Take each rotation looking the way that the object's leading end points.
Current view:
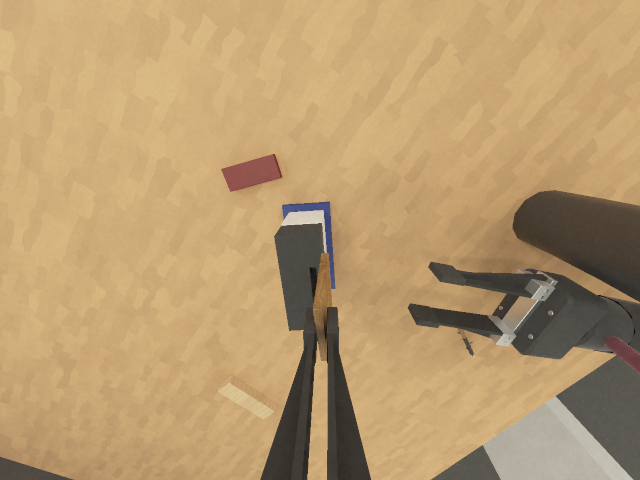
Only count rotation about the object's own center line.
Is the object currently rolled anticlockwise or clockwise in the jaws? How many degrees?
3° anticlockwise
